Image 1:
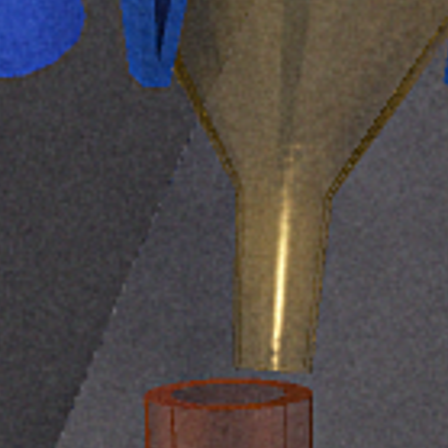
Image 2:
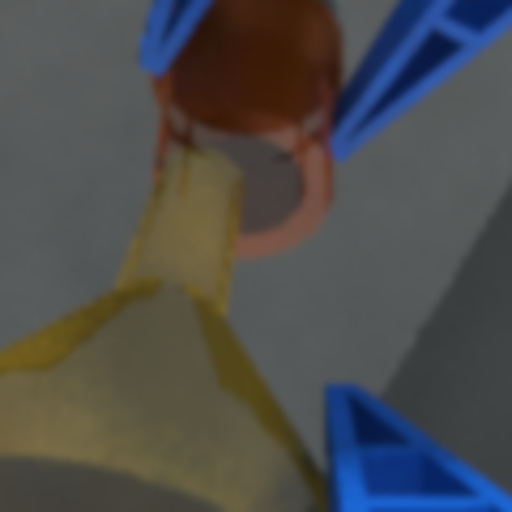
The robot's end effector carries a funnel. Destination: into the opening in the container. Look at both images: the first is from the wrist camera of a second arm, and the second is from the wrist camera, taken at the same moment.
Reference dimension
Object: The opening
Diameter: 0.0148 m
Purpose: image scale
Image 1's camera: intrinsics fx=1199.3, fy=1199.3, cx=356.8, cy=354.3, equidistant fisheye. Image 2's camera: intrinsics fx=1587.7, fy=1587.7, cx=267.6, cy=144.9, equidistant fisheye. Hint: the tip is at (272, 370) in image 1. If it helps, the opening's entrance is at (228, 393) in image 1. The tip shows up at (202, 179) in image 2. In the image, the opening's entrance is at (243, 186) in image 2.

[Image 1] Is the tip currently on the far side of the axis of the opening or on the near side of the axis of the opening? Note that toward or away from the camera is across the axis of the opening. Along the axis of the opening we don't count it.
Near side
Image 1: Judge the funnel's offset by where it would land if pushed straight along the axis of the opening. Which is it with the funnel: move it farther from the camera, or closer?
Move it farther from the camera, 1.0 mm.
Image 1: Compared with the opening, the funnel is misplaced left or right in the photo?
Right
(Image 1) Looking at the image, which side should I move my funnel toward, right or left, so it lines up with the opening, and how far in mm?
Left, 5.6 mm
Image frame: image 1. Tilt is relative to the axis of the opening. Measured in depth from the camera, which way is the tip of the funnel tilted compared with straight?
Toward the camera
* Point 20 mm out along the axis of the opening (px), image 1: (226, 236)
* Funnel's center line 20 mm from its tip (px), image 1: (282, 213)
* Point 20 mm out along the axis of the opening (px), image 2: (239, 292)
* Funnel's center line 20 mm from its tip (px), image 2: (170, 301)
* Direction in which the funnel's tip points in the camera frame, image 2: [0.14, -0.64, 0.75]
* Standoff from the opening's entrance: 3.1 mm
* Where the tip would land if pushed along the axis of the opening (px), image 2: (203, 164)
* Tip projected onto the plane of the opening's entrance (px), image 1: (272, 394)
